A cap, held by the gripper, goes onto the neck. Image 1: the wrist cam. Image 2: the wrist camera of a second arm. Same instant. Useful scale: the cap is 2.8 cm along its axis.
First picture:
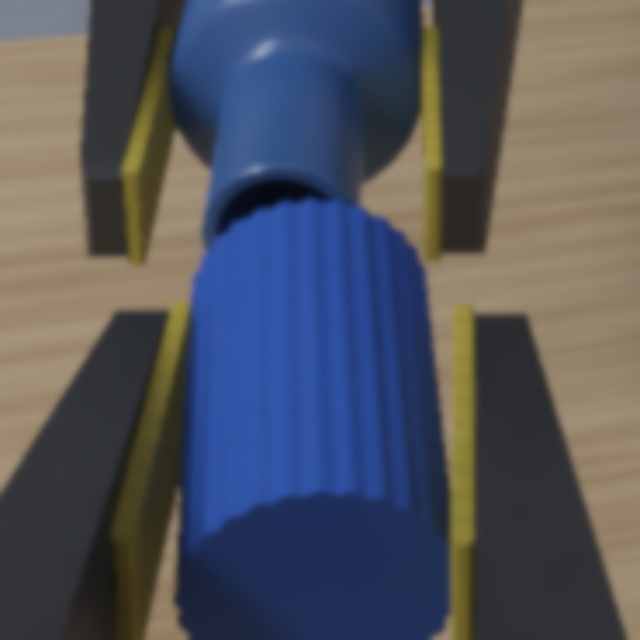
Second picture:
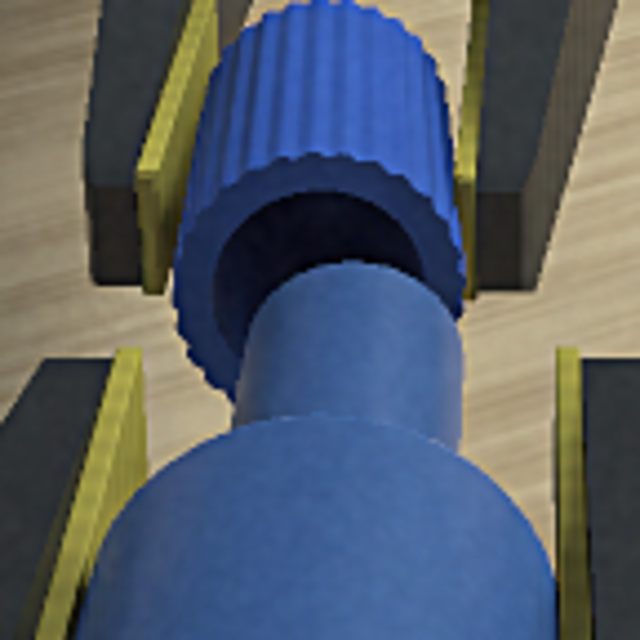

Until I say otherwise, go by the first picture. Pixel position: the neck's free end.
[280, 234]
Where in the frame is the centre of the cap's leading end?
[310, 292]
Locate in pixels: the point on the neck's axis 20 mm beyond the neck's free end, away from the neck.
[262, 398]
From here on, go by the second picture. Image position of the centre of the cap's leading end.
[319, 291]
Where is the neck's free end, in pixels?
[355, 356]
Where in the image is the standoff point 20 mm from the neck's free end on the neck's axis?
[375, 182]
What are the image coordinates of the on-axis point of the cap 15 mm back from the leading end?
[322, 190]
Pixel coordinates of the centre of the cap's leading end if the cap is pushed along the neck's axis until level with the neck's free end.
[308, 361]
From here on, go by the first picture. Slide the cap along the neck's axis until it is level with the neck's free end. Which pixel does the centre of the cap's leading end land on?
[314, 237]
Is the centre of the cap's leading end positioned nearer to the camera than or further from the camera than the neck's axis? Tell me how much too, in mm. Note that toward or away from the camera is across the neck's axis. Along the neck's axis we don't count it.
0 mm
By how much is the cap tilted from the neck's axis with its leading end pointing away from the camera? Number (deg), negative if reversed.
-6
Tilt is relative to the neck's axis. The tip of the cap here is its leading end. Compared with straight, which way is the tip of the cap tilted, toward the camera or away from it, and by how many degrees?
Toward the camera, 6°
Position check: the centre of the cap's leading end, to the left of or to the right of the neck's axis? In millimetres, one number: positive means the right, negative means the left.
3
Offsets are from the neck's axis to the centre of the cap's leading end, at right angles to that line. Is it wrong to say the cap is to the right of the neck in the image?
No
